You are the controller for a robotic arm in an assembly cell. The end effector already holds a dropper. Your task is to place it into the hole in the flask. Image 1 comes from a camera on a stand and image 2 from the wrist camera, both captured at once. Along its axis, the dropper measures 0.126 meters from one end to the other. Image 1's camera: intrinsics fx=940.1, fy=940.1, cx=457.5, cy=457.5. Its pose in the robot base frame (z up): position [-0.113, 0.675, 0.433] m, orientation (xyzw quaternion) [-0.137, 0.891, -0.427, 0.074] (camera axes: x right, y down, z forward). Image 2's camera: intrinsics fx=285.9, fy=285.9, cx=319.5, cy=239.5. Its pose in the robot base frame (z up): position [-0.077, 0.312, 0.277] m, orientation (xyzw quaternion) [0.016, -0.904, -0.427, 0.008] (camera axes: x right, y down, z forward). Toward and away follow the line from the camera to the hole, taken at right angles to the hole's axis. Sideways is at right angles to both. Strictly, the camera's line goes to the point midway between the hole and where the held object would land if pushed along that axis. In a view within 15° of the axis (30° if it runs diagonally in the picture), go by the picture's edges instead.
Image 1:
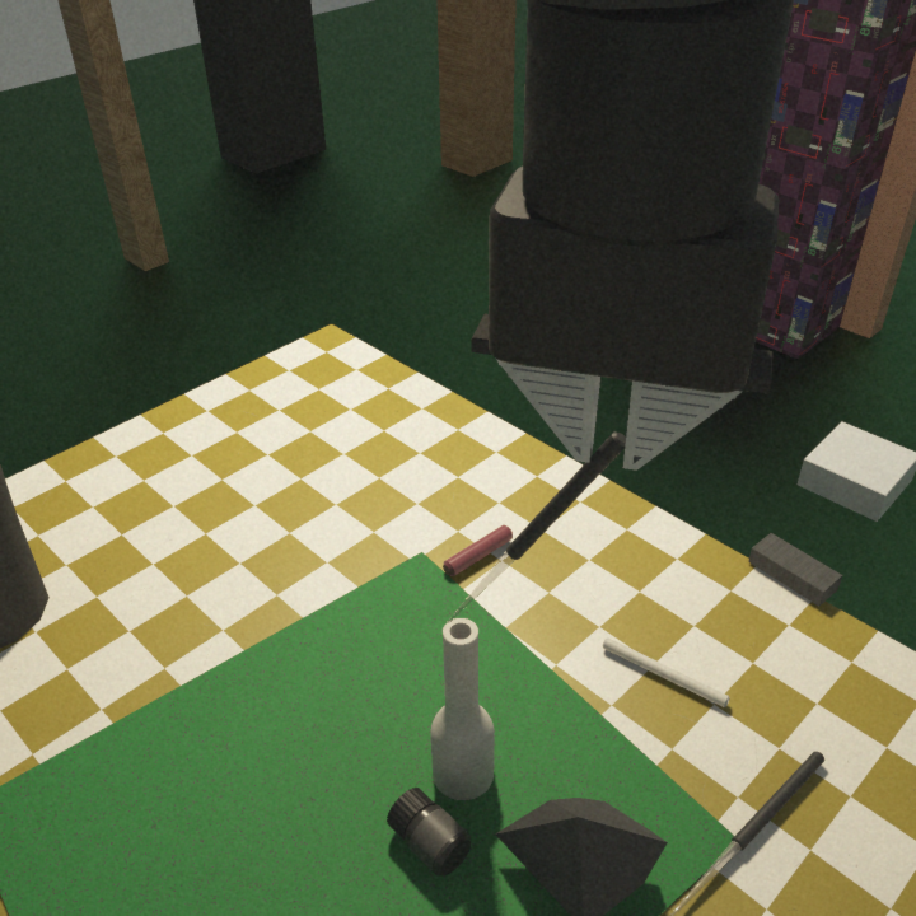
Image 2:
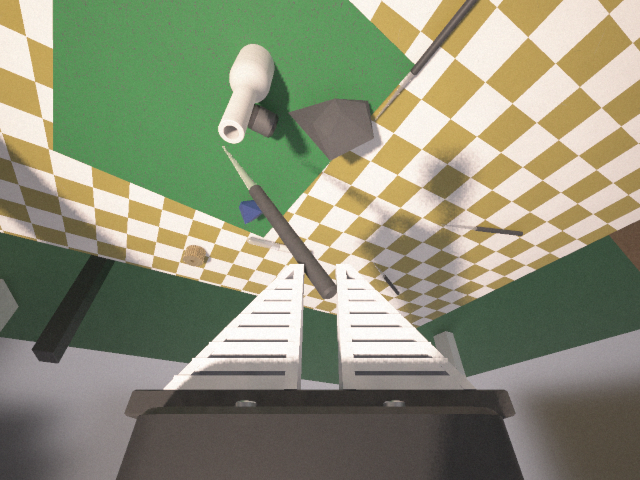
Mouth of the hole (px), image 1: (460, 631)
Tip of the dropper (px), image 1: (448, 622)
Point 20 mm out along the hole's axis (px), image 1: (460, 600)
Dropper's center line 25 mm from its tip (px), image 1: (477, 591)
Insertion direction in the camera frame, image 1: [0.01, 0.78, 0.62]
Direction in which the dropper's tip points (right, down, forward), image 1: [-0.50, 0.63, 0.60]
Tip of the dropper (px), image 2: (223, 146)
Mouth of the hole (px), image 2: (231, 132)
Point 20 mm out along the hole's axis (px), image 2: (224, 150)
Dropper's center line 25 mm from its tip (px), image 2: (236, 165)
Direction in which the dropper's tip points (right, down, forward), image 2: [-0.51, -0.62, 0.60]
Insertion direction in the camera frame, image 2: [0.00, -0.77, 0.63]
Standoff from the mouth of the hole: 9.2 mm
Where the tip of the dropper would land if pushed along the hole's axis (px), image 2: (226, 138)
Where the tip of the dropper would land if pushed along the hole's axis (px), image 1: (448, 636)

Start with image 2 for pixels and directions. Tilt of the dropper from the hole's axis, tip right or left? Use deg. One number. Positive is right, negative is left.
-24

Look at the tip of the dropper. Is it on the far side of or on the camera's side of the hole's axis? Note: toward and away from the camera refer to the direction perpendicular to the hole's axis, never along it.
Far side

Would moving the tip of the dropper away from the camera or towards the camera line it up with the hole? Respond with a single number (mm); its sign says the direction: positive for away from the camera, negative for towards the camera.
-5.8

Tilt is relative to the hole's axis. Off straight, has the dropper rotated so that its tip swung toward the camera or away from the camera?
Away from the camera

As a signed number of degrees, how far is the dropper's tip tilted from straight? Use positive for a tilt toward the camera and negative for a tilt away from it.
-21°

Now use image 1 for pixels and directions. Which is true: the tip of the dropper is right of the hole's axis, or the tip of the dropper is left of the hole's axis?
Left

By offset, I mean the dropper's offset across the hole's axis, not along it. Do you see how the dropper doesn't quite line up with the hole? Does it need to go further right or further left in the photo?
It needs to go further right.
